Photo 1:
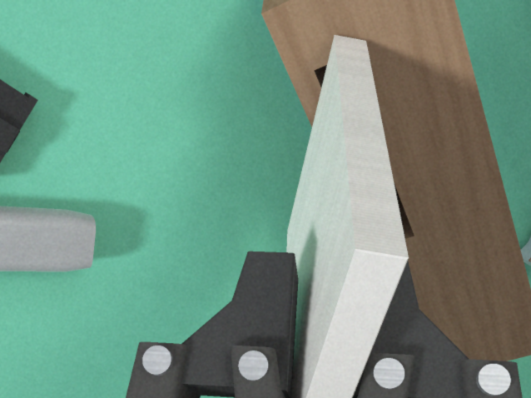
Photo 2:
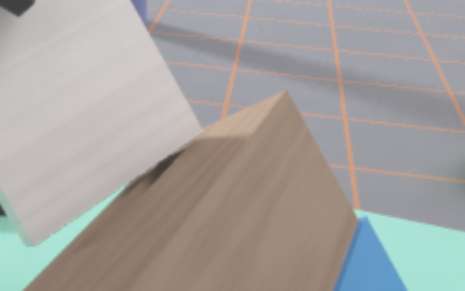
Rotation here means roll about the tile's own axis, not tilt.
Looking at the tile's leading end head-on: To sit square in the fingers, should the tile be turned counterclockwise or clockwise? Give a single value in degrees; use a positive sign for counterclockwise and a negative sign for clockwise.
-11.8
